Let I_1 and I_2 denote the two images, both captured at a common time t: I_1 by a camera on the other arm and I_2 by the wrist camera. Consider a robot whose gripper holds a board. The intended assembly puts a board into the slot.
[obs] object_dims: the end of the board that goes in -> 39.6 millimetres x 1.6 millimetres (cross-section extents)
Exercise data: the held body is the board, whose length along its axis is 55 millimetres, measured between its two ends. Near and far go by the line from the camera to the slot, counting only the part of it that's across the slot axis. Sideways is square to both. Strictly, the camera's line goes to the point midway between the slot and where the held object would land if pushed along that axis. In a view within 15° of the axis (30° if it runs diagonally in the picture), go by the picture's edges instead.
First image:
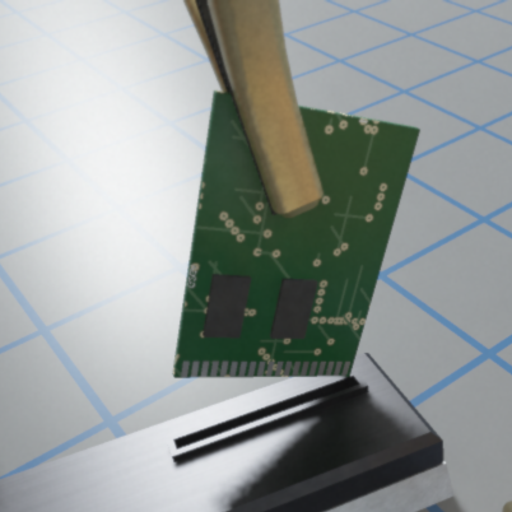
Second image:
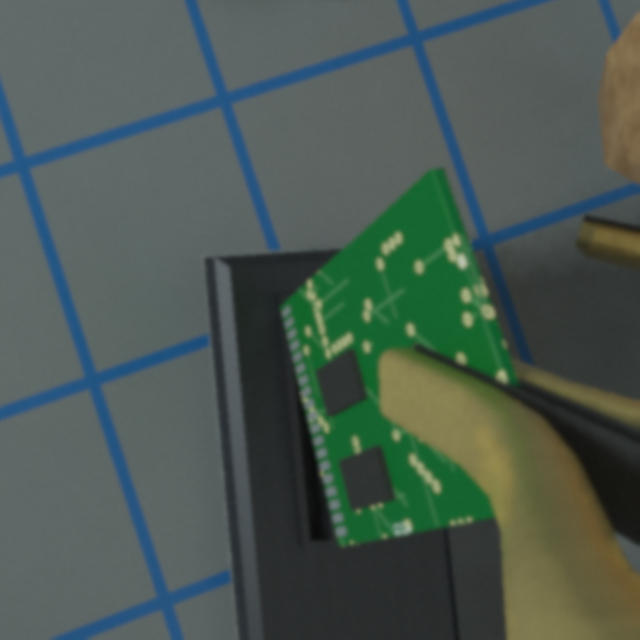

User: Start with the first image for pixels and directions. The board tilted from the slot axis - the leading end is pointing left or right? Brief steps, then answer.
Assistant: Leading end at [266, 375]
50 mm back along its center line: [318, 138]
If it were straight, that would be at [214, 142]
The difference has a component of 104.4 px right
At about 5.73 px/mm, that's 104.4 / 5.73 = 18.2 mm
Its tail end leans asin(18.2 / 50) = 21° that way, so its leading end points left
Final answer: Left
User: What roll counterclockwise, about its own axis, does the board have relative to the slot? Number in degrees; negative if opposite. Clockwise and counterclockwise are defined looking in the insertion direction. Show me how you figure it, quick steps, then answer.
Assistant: Across its leading end, its midline runs from [173, 376] to [348, 374]
Matched to the slot, that would run from [173, 376] to [348, 374]
So it's rolled about 0°
Final answer: 0
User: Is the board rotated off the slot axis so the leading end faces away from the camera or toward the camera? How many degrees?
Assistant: 4° toward
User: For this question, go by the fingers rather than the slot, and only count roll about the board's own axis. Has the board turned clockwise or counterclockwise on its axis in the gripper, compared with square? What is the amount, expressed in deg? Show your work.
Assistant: Across its leading end, its midline runs from [173, 376] to [348, 374]
Square in the fingers, that would run from [173, 376] to [348, 375]
So it's rolled about 0°
Final answer: 0°
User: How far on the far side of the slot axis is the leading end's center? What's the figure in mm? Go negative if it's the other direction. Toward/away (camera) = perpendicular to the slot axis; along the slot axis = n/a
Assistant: +2.6
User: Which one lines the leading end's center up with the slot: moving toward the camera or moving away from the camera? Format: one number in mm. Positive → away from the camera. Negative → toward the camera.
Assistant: -2.6
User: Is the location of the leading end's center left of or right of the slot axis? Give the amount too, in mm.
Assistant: 1.0 mm right
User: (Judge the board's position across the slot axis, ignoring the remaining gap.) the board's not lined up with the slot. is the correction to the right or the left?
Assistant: to the left
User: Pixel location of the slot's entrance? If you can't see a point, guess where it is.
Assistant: [268, 410]
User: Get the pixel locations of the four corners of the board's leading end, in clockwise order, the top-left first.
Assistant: [172, 374], [346, 373], [349, 376], [174, 378]
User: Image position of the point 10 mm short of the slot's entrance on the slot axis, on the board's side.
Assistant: [260, 374]
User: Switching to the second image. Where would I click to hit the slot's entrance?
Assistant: [309, 419]
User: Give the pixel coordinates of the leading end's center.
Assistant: [312, 419]
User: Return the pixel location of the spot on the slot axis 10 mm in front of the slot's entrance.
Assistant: [335, 431]
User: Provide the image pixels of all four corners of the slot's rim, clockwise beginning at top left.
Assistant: [286, 301], [308, 299], [332, 540], [310, 541]
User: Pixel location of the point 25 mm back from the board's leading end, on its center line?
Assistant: [377, 384]
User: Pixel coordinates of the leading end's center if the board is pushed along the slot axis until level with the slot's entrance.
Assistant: [294, 411]
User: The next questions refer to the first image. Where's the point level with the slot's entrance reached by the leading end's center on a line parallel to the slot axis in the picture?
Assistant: [272, 402]
